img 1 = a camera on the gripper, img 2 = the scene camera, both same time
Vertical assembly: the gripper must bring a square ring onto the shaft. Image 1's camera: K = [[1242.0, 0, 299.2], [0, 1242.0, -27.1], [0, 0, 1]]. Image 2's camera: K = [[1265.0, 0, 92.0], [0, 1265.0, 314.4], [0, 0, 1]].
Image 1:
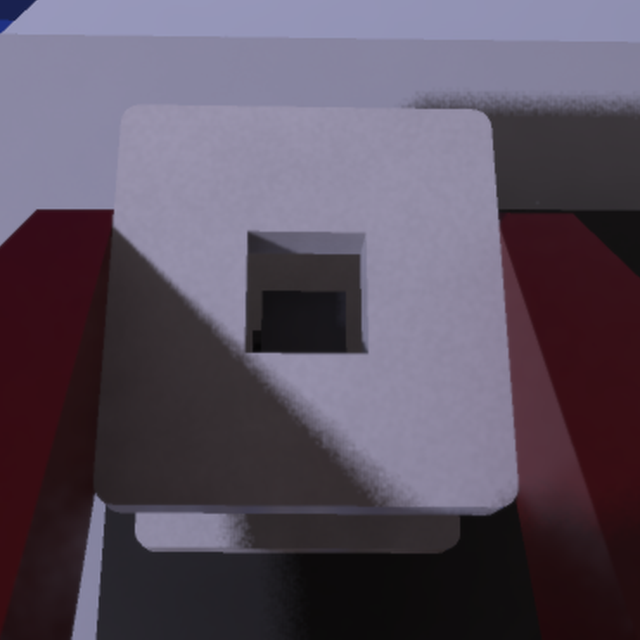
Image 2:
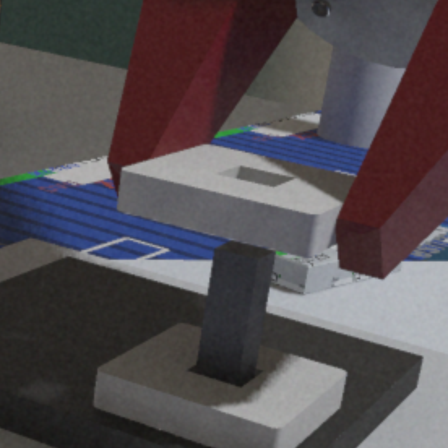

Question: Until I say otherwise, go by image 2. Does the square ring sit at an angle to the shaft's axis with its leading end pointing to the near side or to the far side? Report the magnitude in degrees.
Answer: near side, 0.3°
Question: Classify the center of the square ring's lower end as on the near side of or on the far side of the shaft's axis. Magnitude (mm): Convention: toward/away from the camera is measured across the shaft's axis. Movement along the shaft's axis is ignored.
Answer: near side, 1 mm
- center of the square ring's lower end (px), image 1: (304, 310)
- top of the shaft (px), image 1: (303, 333)
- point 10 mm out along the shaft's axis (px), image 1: (306, 312)
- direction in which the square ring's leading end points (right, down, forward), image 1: [-0.03, 0.48, 0.88]
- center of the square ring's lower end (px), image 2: (250, 216)
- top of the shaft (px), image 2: (245, 249)
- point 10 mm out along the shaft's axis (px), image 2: (253, 202)
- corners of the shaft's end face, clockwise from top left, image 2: (214, 248), (233, 239), (276, 250), (258, 259)
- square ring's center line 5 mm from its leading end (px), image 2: (253, 192)
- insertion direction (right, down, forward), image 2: [-0.12, 0.94, 0.33]
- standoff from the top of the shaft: 7 mm
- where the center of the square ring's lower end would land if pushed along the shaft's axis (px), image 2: (244, 250)
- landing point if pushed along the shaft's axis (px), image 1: (302, 325)
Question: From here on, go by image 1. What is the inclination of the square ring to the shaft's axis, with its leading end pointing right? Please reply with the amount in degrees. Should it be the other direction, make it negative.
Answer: -0.4
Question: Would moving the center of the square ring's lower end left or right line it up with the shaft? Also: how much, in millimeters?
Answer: 0 mm
